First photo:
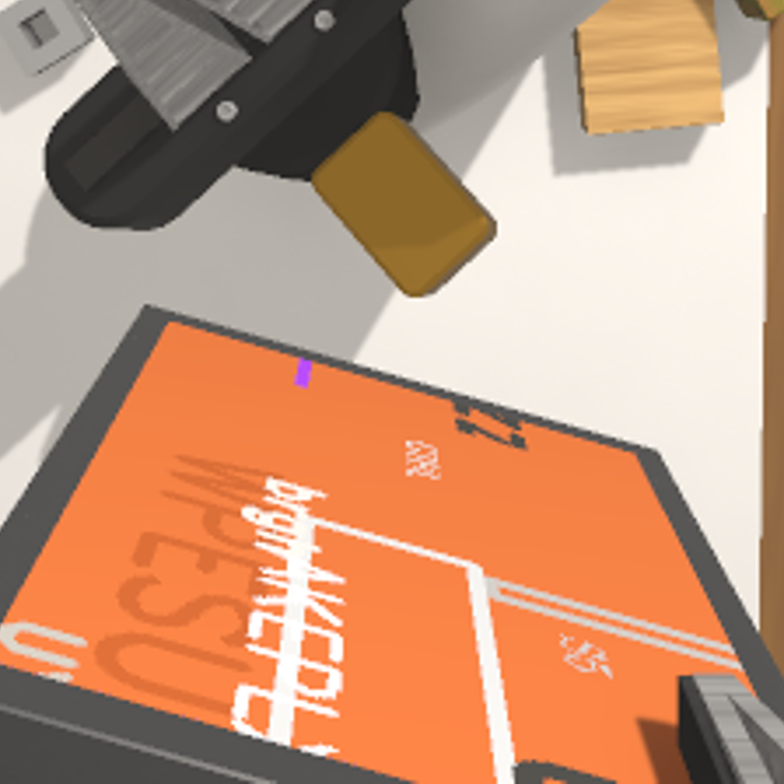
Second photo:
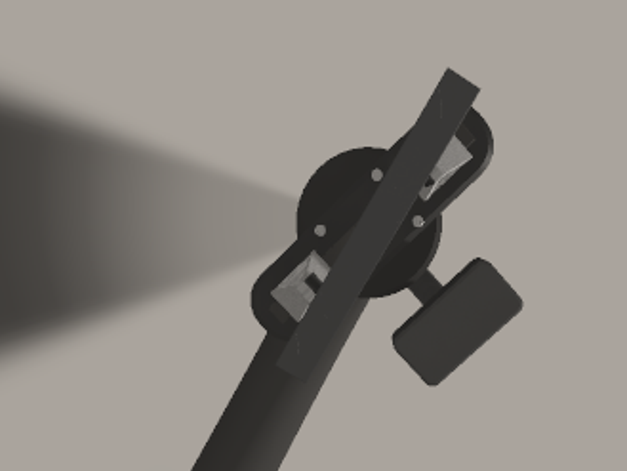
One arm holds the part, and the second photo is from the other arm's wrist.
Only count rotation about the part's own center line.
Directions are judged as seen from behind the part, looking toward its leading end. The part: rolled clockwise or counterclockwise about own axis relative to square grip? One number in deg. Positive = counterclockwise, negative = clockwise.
-16
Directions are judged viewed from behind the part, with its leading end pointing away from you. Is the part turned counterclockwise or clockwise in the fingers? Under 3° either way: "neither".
Clockwise
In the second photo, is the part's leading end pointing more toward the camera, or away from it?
Toward
